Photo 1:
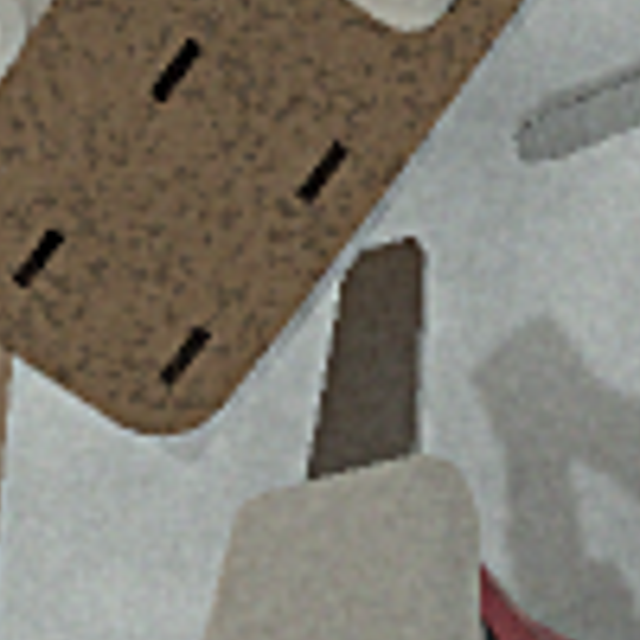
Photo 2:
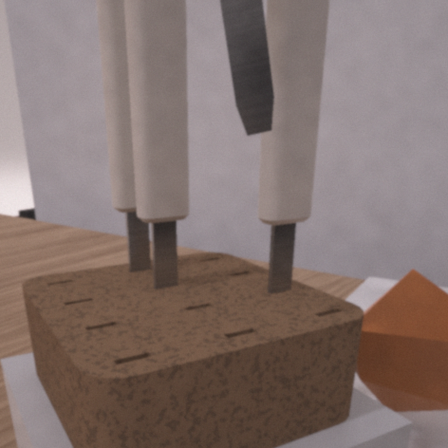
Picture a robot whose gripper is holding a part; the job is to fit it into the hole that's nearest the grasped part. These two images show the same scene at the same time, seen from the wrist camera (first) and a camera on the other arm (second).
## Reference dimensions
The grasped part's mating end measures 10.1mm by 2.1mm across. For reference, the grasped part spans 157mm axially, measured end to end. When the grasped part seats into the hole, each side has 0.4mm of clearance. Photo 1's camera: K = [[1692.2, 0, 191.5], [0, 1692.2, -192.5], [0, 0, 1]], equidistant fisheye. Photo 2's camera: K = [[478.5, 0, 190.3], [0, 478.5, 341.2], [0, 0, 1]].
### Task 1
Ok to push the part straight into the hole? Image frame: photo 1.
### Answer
Not yet. Swing the part's tail end 9.5° right and 5.9° up in the image, pivoting on its tip. Turn it 35.7° counterclockwise, as seen from its tail end. Move the part 2.5 mm left and 3.0 mm down in the image. Then guide it straight in.
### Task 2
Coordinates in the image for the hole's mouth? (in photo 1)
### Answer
[322, 172]
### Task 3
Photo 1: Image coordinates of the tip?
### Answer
[388, 246]
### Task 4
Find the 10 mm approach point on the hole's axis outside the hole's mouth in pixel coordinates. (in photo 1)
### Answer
[328, 186]
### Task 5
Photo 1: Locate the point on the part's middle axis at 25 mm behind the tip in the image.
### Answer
[380, 325]
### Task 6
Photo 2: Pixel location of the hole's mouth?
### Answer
[240, 333]
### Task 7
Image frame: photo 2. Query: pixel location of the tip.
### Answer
[259, 133]
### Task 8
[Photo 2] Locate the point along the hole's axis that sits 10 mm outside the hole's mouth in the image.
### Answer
[241, 303]
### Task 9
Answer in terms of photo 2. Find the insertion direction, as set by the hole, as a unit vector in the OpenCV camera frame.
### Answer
[0.01, 0.91, 0.41]
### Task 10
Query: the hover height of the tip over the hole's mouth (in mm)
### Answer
59.0
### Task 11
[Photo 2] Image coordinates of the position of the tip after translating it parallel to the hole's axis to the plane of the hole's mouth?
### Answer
[251, 331]
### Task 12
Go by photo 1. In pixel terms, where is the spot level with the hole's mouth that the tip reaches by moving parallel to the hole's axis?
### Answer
[338, 153]
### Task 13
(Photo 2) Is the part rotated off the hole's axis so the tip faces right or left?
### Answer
Right
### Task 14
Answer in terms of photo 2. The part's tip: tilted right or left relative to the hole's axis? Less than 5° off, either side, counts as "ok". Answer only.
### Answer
Right
